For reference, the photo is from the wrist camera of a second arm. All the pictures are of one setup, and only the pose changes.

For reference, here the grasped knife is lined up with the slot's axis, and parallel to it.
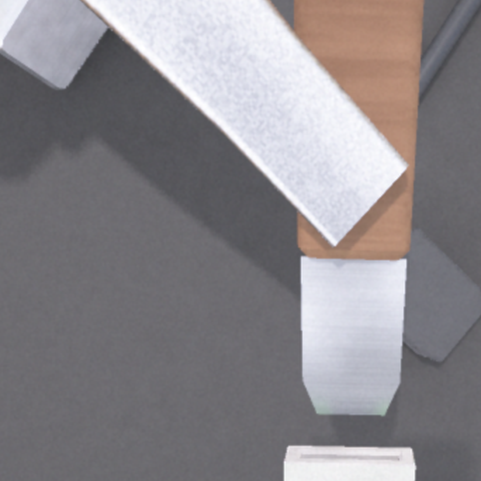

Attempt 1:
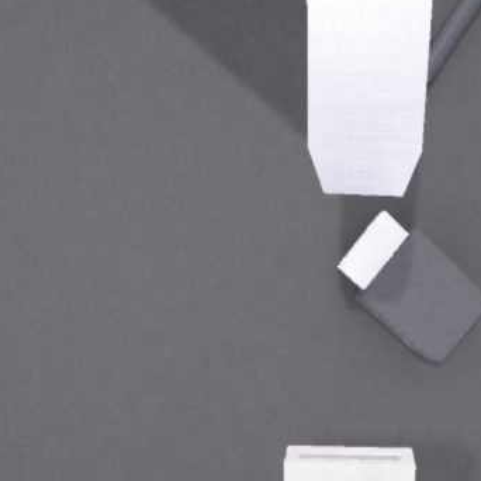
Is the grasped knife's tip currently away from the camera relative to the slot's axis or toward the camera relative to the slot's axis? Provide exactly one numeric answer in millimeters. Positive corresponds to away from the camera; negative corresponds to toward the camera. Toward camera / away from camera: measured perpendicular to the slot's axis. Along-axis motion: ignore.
-1.0

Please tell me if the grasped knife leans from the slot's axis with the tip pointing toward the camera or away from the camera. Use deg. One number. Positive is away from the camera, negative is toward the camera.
0

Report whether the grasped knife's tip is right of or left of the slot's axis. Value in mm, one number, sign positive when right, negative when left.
1.7

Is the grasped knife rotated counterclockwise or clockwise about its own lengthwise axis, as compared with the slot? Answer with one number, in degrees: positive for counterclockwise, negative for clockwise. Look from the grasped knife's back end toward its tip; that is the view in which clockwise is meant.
0
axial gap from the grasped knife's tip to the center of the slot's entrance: 56.6 mm

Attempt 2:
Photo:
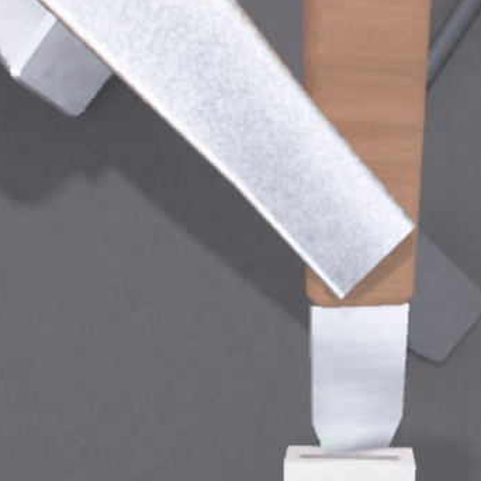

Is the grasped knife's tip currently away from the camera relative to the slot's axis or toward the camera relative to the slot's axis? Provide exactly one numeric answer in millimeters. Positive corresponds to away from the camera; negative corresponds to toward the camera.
1.1

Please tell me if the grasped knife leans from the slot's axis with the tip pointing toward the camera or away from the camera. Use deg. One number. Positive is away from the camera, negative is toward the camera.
0

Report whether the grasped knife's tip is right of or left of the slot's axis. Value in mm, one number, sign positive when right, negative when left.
1.6

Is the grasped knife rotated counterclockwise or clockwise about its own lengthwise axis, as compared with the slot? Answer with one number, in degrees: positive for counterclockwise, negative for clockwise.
18
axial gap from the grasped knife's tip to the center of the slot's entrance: 0.7 mm

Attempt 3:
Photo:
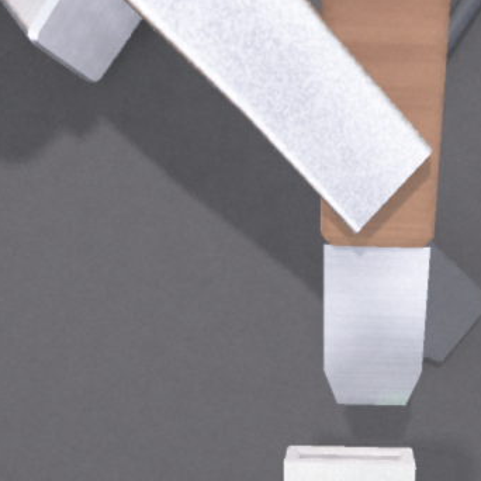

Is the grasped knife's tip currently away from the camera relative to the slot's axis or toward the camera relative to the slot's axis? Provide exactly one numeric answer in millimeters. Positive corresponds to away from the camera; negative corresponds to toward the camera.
0.2

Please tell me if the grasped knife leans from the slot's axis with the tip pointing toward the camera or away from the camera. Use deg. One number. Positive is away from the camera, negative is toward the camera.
0

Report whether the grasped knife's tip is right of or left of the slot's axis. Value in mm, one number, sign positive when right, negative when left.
4.7

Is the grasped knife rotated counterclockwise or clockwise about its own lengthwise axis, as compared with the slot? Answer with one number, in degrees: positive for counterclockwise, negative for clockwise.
0
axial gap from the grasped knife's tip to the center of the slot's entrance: 12.8 mm

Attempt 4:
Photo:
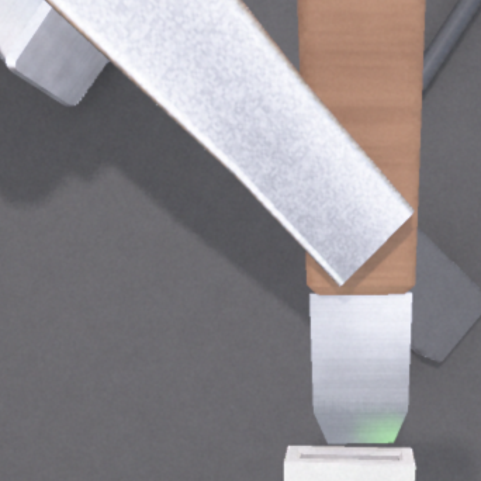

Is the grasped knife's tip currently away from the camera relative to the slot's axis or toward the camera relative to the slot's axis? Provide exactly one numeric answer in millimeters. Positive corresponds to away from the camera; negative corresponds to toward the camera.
0.4

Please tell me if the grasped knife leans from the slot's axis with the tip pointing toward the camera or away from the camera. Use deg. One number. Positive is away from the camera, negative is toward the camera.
-1

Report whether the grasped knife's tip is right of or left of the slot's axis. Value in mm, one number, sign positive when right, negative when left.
2.5

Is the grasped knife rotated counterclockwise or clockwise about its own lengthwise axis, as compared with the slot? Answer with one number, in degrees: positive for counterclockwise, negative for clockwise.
3
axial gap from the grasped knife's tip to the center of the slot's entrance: 3.1 mm

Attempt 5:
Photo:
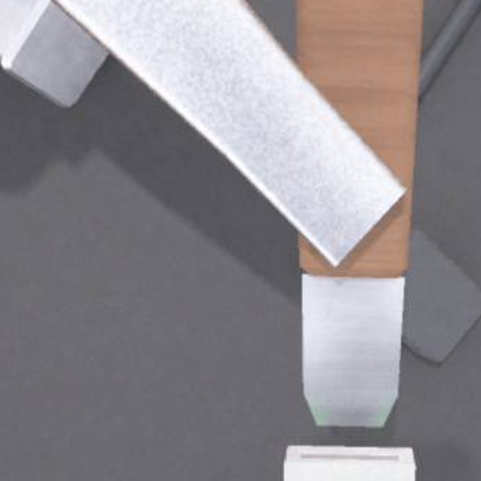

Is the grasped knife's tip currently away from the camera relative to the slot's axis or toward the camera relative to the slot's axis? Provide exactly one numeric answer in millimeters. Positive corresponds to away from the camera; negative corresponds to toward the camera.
3.0

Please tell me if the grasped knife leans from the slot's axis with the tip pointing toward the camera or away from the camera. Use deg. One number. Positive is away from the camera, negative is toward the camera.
0

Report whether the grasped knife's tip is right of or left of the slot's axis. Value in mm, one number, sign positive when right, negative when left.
-0.1

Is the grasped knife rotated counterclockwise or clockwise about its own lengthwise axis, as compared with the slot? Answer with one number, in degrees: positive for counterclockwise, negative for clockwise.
0
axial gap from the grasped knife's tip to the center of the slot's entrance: 6.4 mm

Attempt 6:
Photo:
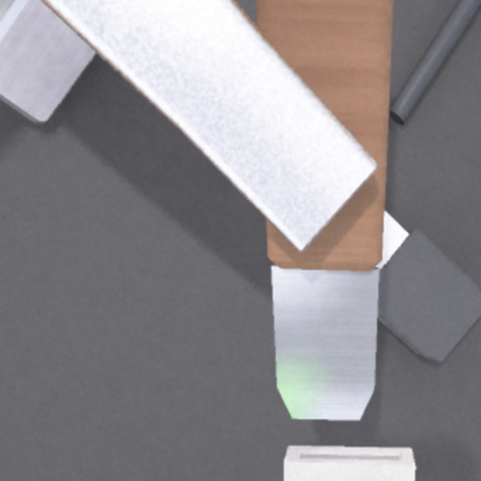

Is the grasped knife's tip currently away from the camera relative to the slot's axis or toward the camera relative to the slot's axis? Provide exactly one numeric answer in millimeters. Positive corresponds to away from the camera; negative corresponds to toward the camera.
0.4

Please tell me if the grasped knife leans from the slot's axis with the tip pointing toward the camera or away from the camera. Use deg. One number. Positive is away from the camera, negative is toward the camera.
6

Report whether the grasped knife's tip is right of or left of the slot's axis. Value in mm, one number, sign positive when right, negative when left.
-5.7

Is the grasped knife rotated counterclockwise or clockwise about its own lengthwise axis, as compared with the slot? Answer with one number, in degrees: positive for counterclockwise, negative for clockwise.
0
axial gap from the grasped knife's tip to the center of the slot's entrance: 9.0 mm

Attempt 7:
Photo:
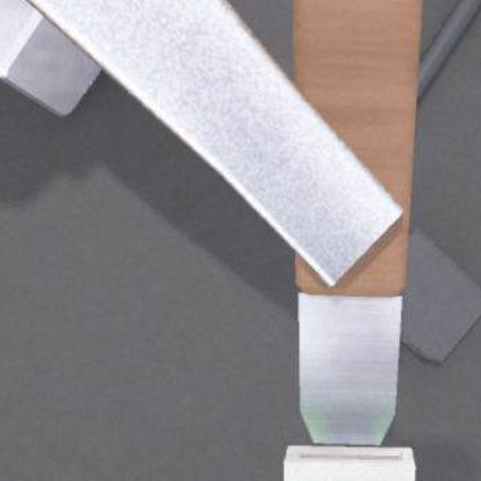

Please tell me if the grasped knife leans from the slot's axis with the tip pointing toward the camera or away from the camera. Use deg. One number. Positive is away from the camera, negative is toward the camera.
0

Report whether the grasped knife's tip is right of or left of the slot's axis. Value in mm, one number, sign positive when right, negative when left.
-0.8

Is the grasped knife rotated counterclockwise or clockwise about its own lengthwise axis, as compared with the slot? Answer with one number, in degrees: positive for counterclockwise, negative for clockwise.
0
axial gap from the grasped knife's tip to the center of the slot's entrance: 3.0 mm
